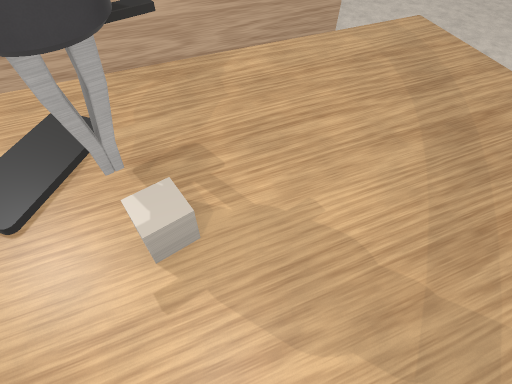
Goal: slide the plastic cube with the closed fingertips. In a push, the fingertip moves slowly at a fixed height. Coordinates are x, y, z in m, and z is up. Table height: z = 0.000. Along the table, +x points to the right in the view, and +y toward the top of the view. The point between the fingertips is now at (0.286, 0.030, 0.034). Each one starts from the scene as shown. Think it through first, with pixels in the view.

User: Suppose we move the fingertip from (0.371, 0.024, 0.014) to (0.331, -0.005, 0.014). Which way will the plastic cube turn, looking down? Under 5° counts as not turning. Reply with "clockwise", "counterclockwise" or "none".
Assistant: Center of mass: (162, 220)
Path: (213, 185) to (161, 212)
Looking along the push, its line passes 0.012 m right of the center of mass.
Pushing on the right turns it counterclockwise.
Answer: counterclockwise

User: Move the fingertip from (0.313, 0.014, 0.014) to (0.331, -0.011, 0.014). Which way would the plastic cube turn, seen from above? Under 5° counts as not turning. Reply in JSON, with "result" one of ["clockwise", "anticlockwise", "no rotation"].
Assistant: Center of mass: (162, 220)
Path: (144, 193) to (160, 217)
The line of the push goes through the center of mass.
That leaves almost no lever to turn it.
Answer: {"result": "no rotation"}
